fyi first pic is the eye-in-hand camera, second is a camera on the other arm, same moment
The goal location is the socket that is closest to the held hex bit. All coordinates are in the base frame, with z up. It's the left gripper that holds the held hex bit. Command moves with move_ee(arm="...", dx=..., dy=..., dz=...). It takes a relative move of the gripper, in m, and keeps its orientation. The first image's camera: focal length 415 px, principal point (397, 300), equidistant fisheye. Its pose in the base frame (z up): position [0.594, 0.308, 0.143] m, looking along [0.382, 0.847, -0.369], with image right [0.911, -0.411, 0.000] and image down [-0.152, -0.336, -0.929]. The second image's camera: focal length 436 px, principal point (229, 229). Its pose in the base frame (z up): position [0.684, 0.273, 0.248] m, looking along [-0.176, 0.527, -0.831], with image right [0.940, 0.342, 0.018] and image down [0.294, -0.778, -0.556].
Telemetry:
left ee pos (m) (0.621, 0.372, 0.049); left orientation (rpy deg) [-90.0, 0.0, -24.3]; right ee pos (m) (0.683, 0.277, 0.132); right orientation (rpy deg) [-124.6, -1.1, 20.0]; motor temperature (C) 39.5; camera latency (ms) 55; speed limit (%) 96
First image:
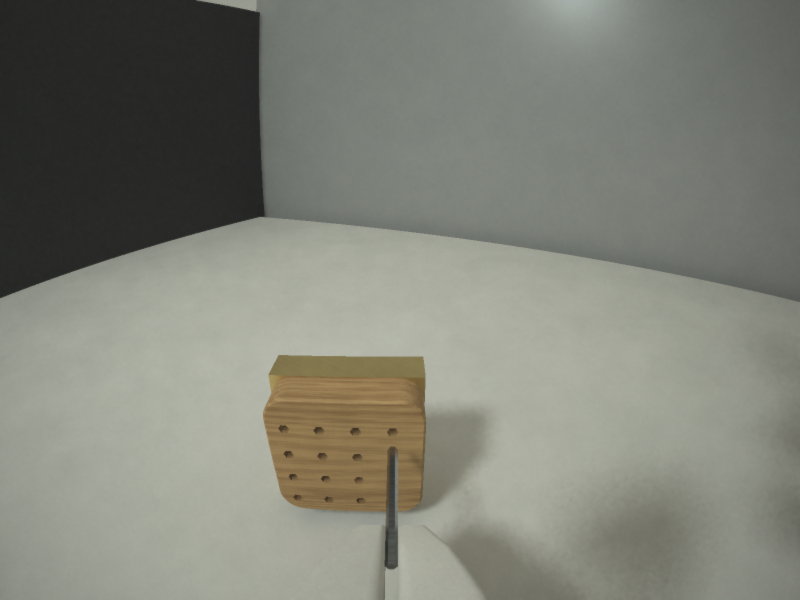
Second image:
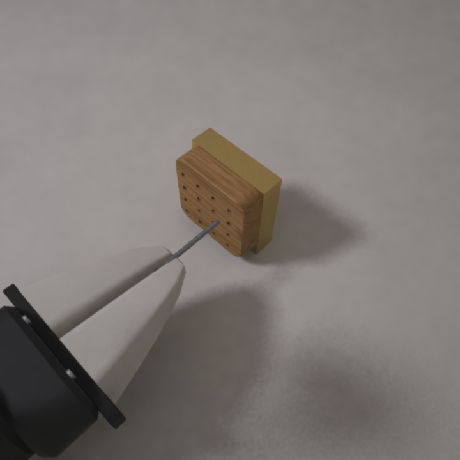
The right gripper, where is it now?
(0.683, 0.277, 0.132)

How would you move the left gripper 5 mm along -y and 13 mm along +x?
move_ee(arm="left", dx=0.013, dy=-0.005, dz=0.000)

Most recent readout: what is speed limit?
96%
